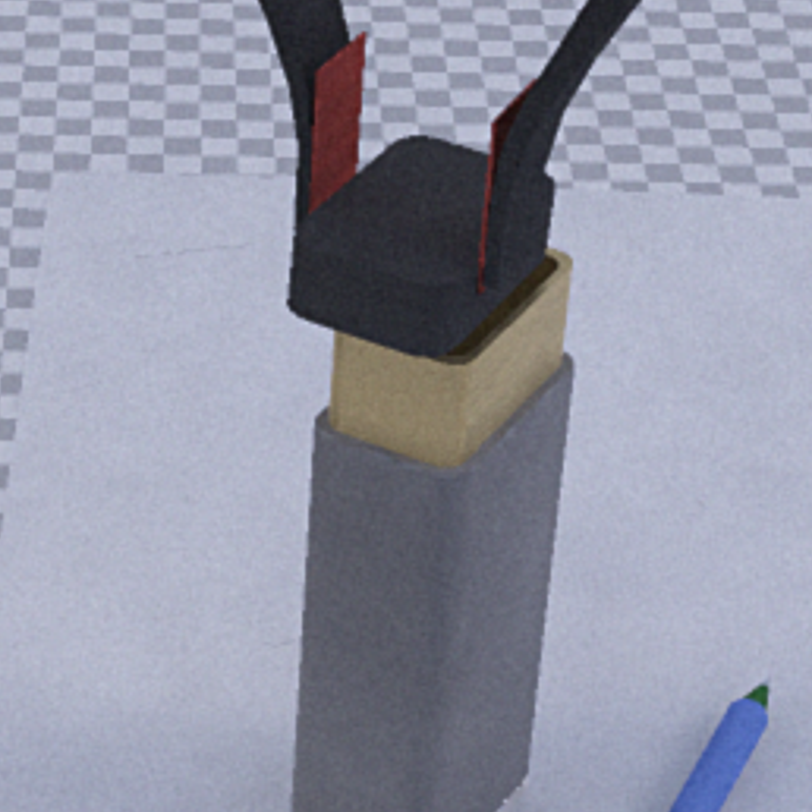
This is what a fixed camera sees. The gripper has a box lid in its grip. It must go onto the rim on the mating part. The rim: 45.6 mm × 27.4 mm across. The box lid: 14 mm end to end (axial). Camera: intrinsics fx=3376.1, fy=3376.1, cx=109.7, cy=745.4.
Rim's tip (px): (455, 289)
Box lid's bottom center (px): (418, 279)
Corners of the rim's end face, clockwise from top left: (325, 323), (447, 214), (580, 257), (463, 370)
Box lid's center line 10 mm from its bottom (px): (424, 229)
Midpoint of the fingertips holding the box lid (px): (414, 247)
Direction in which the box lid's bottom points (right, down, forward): [-0.05, 0.79, 0.61]
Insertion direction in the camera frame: [-0.01, 0.78, 0.63]
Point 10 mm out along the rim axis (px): (459, 241)
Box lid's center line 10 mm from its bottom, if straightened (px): (422, 230)
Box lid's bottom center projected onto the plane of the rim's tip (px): (417, 289)
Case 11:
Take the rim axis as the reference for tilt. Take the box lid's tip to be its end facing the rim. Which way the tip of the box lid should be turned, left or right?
It should be turned to the right.
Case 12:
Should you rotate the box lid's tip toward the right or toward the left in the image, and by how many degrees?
Toward the right, 2°
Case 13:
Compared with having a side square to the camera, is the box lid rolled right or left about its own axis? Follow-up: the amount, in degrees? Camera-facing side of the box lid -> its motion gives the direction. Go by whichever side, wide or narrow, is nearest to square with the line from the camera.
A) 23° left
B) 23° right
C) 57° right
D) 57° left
A
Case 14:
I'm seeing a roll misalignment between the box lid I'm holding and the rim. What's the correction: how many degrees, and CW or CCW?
2° CW
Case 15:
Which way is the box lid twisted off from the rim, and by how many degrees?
Counterclockwise, 2°
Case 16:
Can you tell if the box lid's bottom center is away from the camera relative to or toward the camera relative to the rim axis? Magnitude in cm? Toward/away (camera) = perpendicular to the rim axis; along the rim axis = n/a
Toward, 0.1 cm
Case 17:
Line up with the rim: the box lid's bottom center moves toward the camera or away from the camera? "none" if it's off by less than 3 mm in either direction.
none
